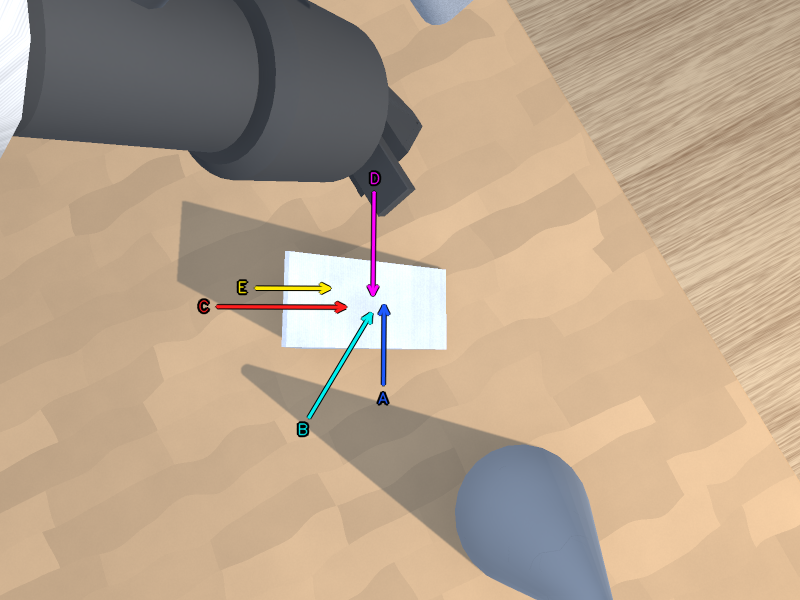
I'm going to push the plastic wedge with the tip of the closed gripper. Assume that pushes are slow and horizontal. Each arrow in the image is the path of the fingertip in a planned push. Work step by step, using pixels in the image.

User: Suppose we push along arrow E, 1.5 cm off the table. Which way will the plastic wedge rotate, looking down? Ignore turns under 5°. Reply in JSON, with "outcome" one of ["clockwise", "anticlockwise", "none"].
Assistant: Center of mass: [351, 306]
Path: [256, 288] to [329, 288]
Looking along the push, its line passes 0.9 cm left of the center of mass.
Pushing on the left turns it clockwise.
Answer: {"outcome": "clockwise"}
